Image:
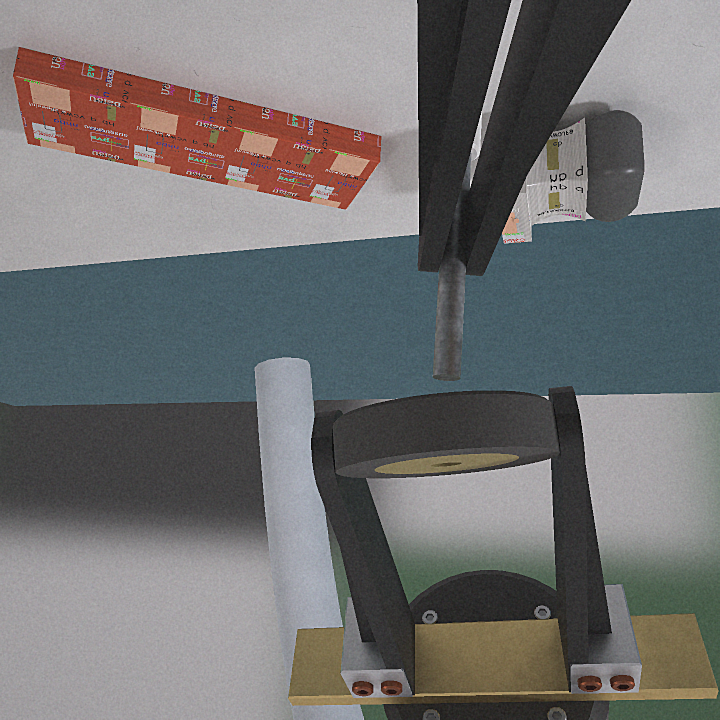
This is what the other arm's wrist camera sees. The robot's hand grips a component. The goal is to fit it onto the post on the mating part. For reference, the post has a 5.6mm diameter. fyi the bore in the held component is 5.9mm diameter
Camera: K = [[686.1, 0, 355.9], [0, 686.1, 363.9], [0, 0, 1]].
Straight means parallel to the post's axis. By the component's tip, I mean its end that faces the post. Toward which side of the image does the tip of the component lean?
Left
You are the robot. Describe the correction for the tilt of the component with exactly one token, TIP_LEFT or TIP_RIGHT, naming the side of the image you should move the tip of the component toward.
TIP_RIGHT
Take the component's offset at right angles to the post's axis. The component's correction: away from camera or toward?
Away from the camera.
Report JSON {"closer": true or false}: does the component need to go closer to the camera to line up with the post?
{"closer": false}
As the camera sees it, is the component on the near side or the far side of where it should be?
the near side
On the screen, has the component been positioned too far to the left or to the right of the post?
It has been positioned too far to the left.
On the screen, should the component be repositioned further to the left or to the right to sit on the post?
It should be repositioned further to the right.
